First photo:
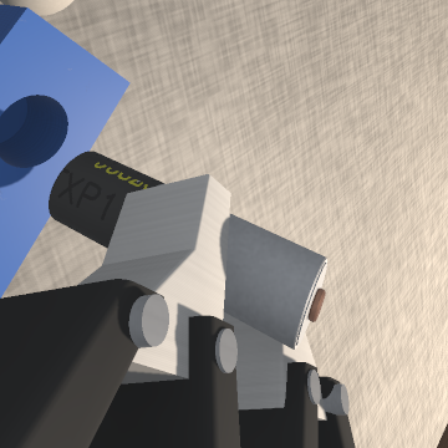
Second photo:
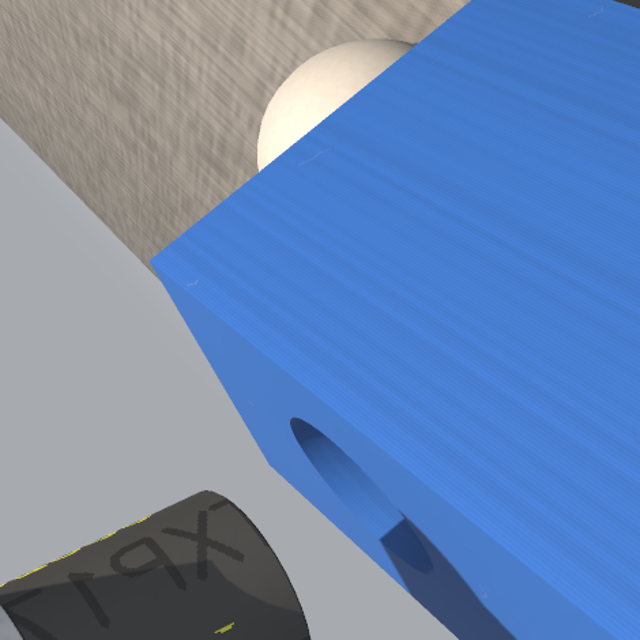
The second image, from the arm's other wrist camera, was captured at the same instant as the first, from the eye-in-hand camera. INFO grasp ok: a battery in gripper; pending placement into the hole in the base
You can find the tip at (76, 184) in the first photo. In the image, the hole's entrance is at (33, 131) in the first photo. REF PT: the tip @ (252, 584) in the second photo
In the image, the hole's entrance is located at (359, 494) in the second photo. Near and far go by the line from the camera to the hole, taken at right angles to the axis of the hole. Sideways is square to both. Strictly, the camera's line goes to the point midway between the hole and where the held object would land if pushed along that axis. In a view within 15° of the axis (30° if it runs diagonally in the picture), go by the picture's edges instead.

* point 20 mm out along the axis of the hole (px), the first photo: (85, 156)
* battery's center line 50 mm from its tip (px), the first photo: (313, 303)
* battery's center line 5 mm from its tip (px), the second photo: (191, 614)
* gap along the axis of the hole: 11.5 mm
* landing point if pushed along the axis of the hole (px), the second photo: (378, 479)
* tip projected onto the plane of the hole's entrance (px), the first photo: (47, 169)
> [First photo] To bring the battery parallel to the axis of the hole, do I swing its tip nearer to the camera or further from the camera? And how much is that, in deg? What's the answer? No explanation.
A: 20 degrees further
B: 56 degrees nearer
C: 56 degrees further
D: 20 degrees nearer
A
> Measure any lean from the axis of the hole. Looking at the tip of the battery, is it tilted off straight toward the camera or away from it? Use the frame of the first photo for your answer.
Toward
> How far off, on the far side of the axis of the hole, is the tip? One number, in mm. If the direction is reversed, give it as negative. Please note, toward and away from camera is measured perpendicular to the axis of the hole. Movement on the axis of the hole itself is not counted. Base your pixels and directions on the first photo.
+7.8
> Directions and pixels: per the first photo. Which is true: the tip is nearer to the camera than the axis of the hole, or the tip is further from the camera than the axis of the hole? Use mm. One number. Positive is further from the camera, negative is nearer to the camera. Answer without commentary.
+7.8
